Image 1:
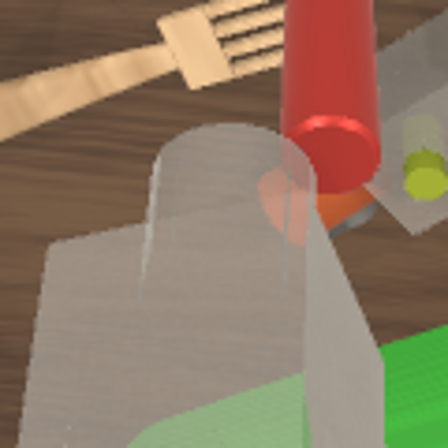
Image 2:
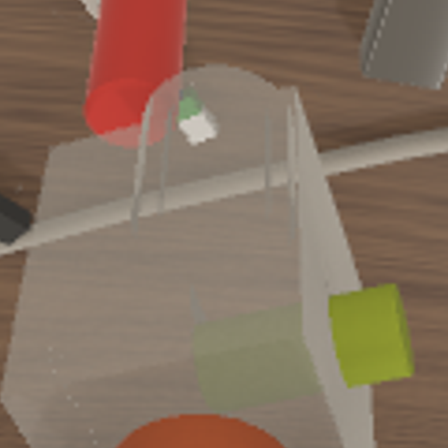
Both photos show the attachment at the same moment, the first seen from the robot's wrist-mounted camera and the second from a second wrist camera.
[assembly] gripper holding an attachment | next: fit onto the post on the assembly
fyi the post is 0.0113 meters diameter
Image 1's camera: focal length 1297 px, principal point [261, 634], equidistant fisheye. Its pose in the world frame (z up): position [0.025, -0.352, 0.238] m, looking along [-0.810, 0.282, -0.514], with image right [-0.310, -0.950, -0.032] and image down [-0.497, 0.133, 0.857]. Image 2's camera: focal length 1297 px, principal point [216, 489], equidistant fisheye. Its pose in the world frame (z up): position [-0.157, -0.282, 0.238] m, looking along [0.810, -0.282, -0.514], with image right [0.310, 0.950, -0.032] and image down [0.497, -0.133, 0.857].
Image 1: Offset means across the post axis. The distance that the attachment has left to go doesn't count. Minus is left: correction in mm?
10.5 mm

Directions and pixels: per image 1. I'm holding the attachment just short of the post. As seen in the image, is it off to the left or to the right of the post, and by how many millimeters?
To the left, 10.5 mm

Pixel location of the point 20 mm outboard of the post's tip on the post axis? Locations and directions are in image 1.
[331, 284]

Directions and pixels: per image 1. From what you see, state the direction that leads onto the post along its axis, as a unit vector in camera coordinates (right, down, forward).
[0.03, -0.86, 0.51]

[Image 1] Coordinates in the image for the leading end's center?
[233, 177]

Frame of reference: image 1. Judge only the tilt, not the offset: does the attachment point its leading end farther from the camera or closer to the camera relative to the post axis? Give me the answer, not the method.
closer

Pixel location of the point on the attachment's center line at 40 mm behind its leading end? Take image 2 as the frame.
[206, 370]

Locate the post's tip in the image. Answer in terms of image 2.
[130, 118]

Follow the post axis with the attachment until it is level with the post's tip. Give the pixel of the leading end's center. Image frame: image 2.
[218, 114]

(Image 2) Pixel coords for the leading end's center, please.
[218, 127]

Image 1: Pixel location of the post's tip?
[330, 160]

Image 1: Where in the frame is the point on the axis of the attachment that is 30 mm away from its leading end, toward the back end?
[219, 406]

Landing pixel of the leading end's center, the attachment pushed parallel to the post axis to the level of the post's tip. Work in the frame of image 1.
[234, 164]

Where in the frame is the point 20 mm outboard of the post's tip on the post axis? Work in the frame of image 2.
[116, 242]
